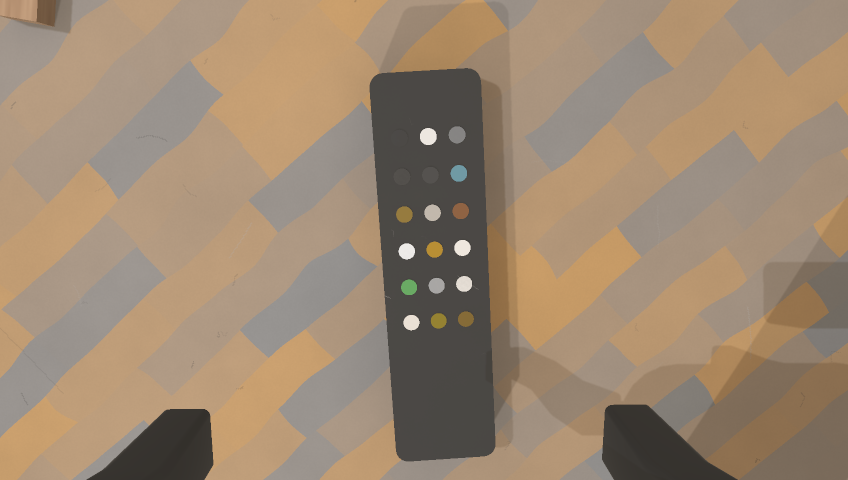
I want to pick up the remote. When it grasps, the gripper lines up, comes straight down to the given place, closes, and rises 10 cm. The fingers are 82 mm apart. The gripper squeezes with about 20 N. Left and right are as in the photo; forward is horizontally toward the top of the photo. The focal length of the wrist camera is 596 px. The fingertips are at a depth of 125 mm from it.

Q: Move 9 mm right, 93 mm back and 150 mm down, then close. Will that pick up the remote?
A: No.

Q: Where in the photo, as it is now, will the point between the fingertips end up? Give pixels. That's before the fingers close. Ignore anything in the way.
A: (428, 457)

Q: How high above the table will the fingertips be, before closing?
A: 4 mm

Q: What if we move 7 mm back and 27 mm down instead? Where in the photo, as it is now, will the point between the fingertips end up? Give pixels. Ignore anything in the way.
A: (409, 408)

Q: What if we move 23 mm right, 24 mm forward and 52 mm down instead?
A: (487, 268)
